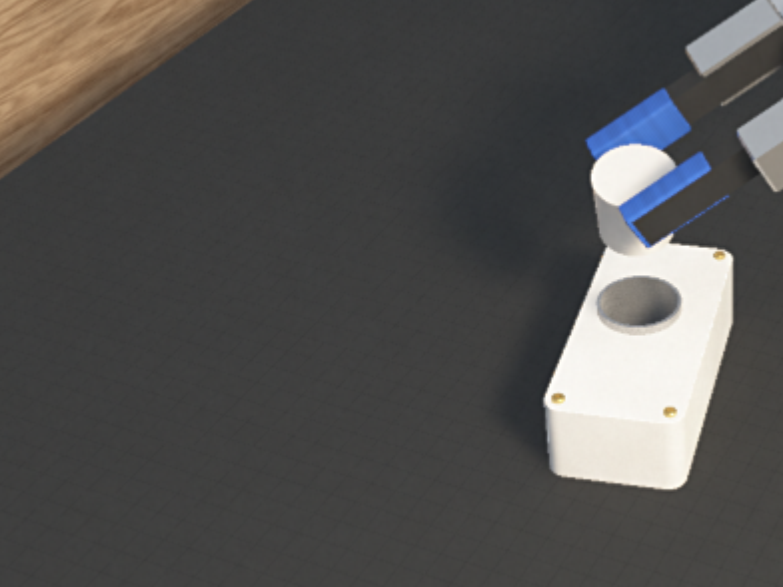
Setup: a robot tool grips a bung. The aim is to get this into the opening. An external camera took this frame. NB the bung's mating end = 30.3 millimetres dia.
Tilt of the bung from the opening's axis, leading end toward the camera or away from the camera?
away
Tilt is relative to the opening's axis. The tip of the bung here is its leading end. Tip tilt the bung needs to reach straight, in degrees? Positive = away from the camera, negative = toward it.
-14°
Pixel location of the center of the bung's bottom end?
(636, 228)
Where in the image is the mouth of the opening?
(639, 301)
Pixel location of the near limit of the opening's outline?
(640, 325)
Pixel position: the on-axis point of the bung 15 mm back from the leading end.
(635, 202)
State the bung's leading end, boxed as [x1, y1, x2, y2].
[599, 200, 673, 256]
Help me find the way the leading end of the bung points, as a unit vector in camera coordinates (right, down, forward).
[-0.04, 0.66, 0.75]
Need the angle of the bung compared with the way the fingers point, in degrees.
65
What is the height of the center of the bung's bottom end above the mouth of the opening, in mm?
35.7
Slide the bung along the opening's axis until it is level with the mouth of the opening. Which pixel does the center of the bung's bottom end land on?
(639, 301)
